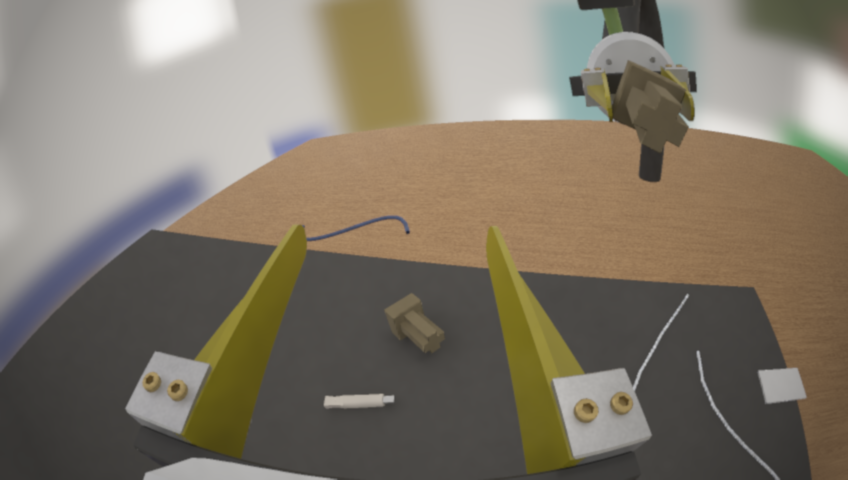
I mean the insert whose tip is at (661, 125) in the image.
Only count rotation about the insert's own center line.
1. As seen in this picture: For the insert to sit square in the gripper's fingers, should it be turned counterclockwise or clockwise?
counterclockwise

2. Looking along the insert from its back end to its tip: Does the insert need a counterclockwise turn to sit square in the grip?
no

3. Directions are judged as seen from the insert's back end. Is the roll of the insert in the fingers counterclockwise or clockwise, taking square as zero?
counterclockwise
